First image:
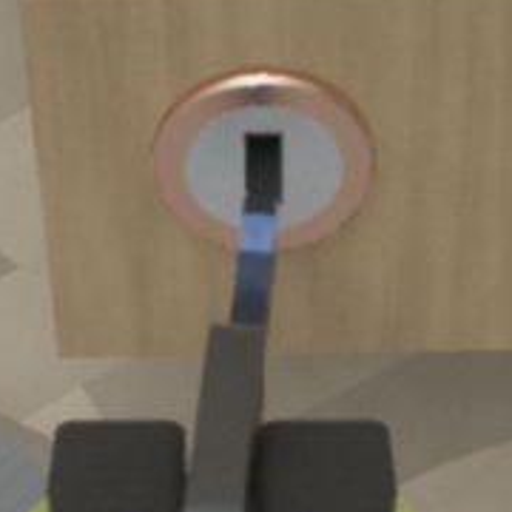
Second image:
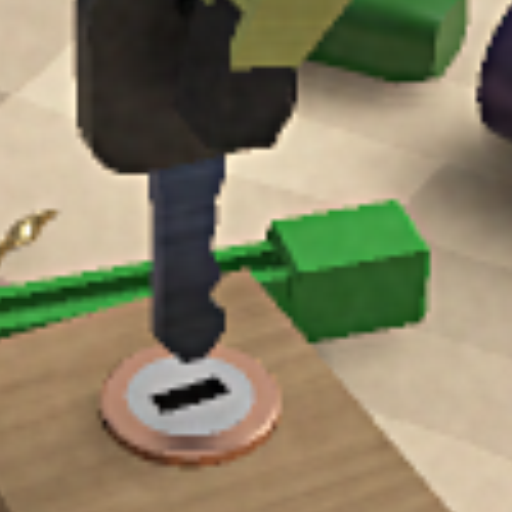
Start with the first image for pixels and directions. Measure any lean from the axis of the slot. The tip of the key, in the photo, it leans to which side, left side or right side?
right

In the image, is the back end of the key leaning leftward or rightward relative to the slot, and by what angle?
Leftward, 4.8°

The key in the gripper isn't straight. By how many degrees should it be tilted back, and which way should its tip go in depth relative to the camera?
1.7°, tip toward the camera

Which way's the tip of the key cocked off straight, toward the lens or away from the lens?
Away
